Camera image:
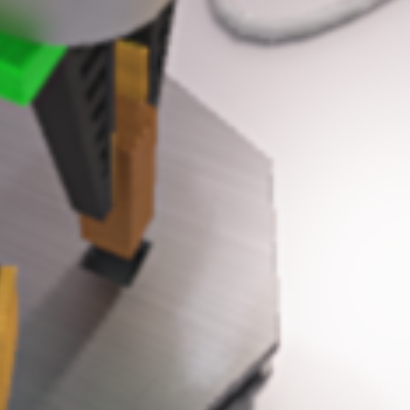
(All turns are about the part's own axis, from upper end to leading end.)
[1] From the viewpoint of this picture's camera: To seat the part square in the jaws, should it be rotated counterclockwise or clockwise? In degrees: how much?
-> 0.0°
